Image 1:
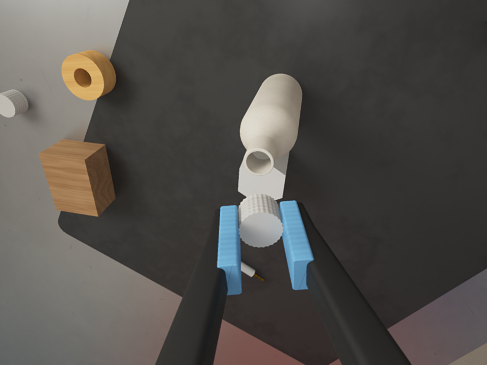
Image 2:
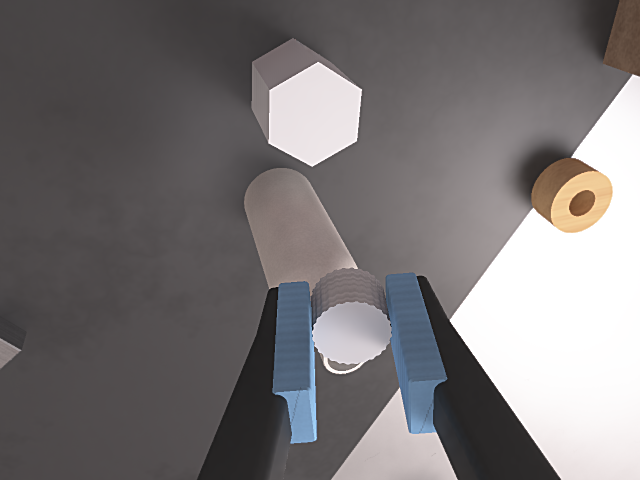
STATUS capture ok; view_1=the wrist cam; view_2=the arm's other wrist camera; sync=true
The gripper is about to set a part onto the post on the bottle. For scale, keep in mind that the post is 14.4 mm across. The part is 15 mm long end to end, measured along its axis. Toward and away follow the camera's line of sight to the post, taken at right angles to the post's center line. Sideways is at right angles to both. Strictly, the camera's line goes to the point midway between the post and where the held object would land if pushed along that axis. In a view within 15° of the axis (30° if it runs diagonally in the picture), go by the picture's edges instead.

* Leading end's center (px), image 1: (258, 210)
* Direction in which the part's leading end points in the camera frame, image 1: [-0.03, -0.51, 0.86]
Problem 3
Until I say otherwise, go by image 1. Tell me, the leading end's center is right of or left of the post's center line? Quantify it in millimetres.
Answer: Right, 6.4 mm
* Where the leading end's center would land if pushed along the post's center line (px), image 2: (343, 289)
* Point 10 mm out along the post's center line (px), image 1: (255, 173)
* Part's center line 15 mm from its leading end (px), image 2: (352, 333)
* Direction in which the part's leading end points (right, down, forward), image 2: [-0.03, -0.51, 0.86]
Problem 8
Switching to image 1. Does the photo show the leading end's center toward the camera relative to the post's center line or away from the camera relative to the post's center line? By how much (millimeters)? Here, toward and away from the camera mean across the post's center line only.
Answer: Away, 23.6 mm
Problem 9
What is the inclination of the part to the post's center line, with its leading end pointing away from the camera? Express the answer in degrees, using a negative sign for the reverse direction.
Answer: 3.2
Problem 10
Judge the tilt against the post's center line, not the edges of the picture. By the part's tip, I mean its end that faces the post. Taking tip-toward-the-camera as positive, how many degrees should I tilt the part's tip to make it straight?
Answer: 3.2 degrees
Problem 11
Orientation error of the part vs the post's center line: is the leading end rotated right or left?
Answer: Left
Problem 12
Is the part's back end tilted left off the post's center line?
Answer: No
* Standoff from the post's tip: 4.3 mm
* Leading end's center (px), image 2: (347, 298)
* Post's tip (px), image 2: (346, 356)
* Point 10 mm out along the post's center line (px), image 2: (355, 378)
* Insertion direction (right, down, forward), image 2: [-0.24, -0.48, 0.84]
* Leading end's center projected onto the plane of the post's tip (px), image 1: (259, 206)
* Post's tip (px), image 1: (258, 162)
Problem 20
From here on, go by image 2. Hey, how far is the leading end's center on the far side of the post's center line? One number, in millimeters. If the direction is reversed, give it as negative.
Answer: -23.3
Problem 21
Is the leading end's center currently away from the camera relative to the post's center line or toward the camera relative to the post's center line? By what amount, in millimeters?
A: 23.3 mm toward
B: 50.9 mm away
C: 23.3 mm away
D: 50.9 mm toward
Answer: A
